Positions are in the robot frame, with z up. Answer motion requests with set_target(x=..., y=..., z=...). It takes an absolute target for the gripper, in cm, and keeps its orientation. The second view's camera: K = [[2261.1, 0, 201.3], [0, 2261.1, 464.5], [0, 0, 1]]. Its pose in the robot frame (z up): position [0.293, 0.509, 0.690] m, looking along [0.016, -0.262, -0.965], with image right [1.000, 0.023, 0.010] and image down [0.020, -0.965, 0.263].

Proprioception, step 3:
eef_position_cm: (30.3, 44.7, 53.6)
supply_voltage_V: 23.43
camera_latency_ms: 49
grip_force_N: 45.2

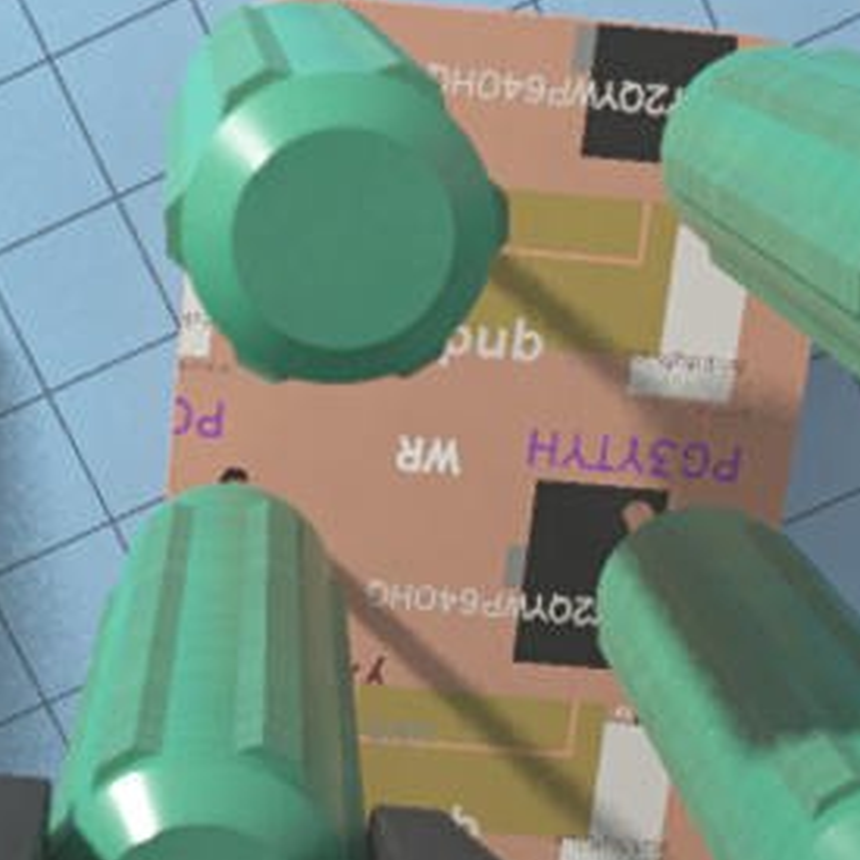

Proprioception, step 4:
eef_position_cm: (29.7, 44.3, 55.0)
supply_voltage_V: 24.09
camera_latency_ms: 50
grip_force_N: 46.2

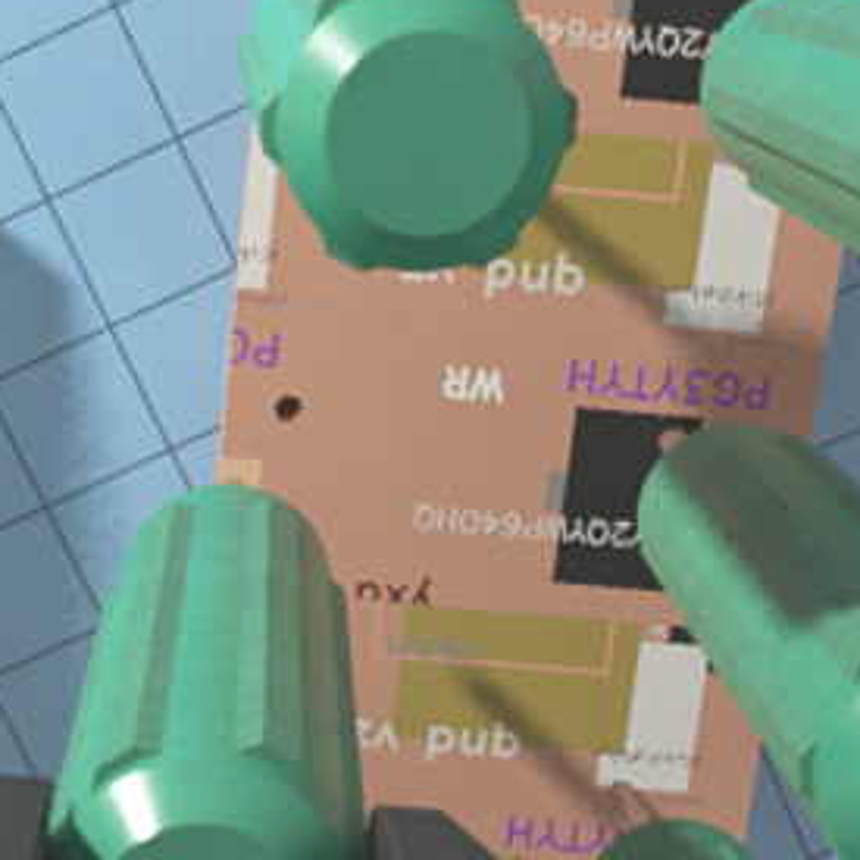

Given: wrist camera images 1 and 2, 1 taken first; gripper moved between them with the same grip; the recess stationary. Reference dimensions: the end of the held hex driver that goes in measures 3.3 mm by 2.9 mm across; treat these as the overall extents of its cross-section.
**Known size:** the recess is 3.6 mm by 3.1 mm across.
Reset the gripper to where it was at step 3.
set_target(x=30.3, y=44.7, z=53.6)
